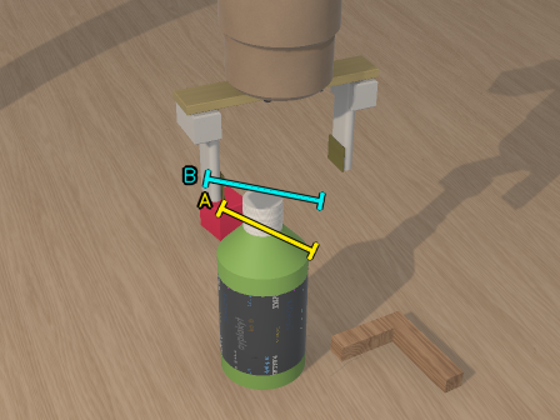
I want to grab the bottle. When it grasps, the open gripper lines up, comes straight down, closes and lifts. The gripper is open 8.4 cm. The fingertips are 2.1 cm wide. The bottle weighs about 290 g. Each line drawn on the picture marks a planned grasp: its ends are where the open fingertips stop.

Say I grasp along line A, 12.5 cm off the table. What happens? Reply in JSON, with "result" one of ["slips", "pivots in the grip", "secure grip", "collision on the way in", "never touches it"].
{"result": "secure grip"}
